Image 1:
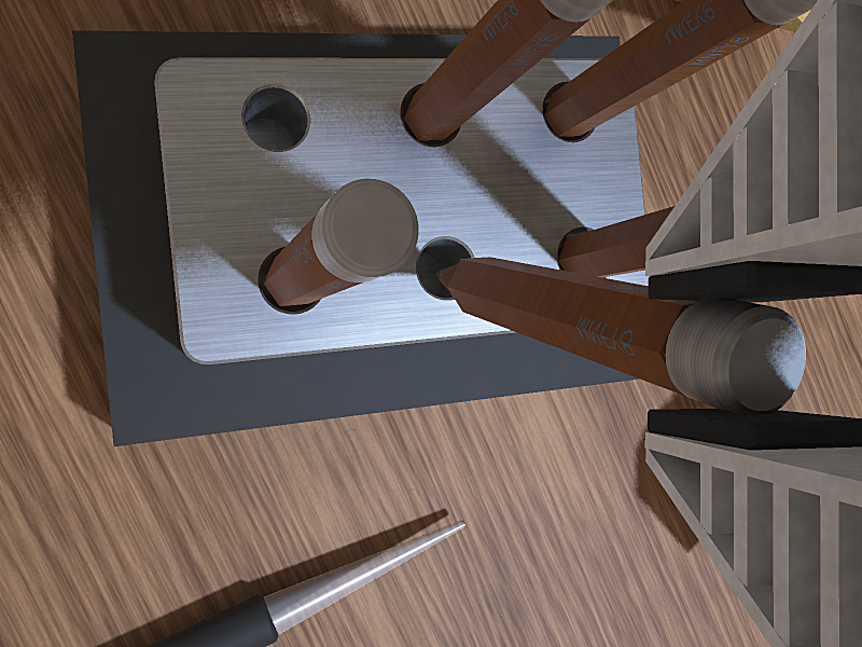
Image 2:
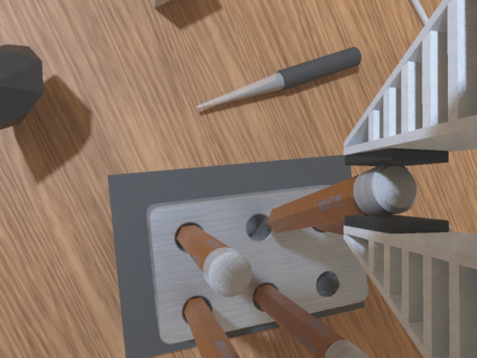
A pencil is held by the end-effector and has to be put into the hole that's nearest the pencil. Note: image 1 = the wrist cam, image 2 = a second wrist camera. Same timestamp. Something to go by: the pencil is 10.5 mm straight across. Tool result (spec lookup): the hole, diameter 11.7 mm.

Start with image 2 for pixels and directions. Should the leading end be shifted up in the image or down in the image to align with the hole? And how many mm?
1.9 mm down
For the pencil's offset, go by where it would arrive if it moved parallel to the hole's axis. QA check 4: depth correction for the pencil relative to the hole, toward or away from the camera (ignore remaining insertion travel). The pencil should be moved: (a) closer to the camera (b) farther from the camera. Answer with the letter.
a
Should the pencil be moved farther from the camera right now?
No
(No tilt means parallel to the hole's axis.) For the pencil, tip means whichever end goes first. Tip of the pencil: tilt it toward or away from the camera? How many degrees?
Toward, 5.4°
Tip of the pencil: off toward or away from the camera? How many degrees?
Away, 5.4°
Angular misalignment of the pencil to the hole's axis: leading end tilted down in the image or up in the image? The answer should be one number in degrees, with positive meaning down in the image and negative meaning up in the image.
+9.2
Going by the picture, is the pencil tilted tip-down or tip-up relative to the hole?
tip-down
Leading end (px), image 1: (438, 274)
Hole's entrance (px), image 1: (446, 268)
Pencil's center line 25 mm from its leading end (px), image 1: (489, 288)
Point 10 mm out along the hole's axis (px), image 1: (463, 263)
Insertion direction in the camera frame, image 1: [-0.28, 0.02, 0.96]
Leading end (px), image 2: (265, 224)
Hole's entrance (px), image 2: (259, 227)
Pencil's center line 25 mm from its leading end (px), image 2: (285, 218)
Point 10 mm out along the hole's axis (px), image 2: (267, 230)
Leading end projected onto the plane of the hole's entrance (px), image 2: (264, 224)
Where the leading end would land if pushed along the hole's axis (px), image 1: (436, 274)
